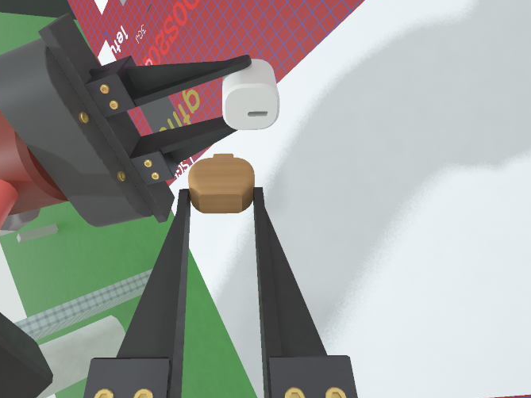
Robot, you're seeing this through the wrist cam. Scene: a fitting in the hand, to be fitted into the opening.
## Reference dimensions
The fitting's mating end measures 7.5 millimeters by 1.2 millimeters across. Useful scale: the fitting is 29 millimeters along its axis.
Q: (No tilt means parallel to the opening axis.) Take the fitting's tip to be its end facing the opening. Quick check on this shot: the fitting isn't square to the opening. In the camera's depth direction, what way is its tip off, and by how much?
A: Away from the camera, 3°
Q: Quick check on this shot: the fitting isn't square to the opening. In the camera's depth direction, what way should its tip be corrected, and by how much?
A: Toward the camera, 3°
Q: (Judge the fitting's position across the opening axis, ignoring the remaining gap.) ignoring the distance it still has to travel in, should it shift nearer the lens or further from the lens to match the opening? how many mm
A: nearer the lens, 1.6 mm
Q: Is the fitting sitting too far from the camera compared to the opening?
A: Yes
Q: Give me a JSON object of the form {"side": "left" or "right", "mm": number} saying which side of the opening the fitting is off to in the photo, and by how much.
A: {"side": "left", "mm": 14.3}
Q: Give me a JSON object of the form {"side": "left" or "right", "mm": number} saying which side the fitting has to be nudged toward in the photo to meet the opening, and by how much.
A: {"side": "right", "mm": 14.3}
